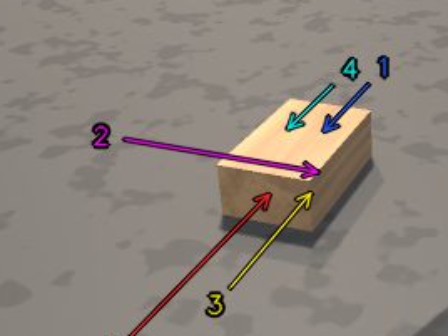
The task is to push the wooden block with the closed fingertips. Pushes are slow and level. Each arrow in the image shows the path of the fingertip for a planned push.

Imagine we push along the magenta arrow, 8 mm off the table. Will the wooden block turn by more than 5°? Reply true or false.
true
